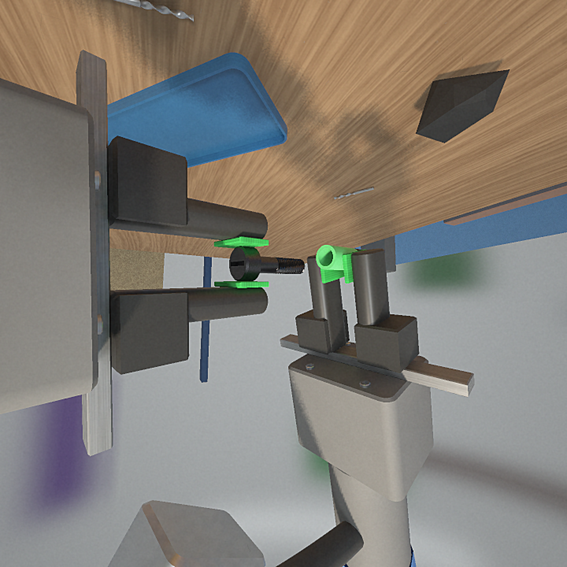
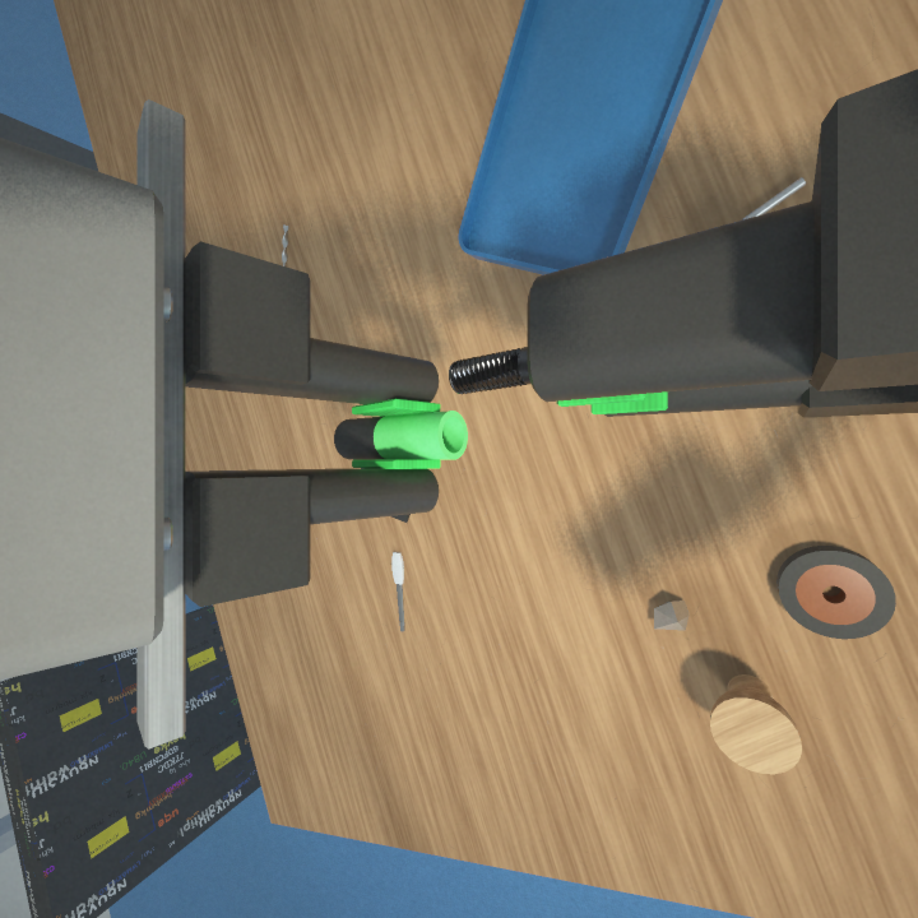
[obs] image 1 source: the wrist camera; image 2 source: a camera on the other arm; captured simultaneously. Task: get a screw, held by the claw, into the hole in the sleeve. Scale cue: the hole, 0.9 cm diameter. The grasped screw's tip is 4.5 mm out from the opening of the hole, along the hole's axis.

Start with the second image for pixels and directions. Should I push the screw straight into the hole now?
Not yet. Move the screw 13.6 mm toward the bottom of the picture and 2.3 mm away from the viewer. Then push it straight in.
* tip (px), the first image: x=299, y=266
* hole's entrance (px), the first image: x=325, y=257
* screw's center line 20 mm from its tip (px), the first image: x=269, y=265
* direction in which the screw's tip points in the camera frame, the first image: [0.75, -0.01, 0.67]
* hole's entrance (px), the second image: x=453, y=435
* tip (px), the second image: x=457, y=377
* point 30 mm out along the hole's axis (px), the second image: x=568, y=430
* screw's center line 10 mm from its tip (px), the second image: x=494, y=371
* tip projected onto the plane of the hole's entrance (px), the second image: x=442, y=379
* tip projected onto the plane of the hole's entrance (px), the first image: x=305, y=266
